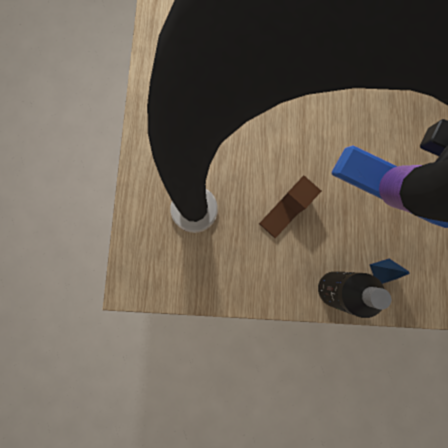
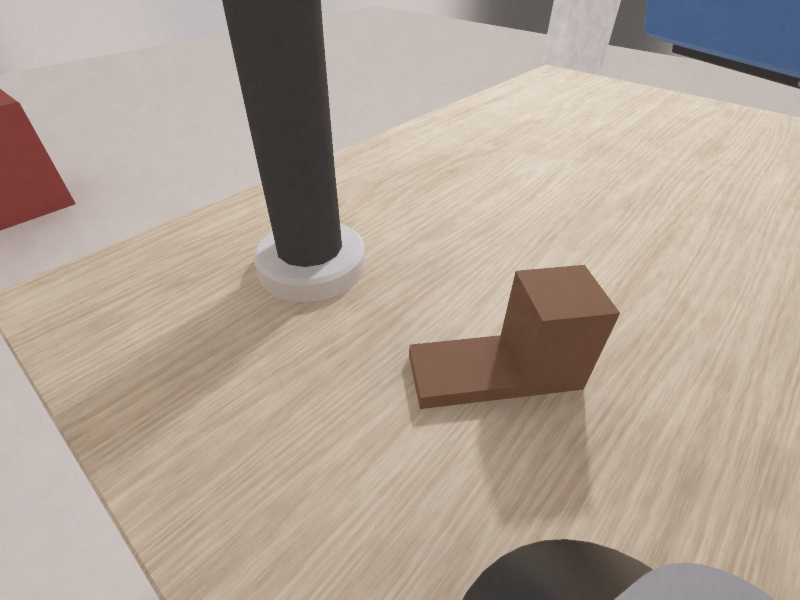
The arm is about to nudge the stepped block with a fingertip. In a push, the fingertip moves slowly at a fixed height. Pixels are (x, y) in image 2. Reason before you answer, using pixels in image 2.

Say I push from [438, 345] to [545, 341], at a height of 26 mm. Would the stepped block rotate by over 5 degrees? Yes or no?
Center of mass: [532, 340]
Looking along the push, its line passes 1 mm left of the center of mass.
That leaves almost no lever to turn it.
Answer: No
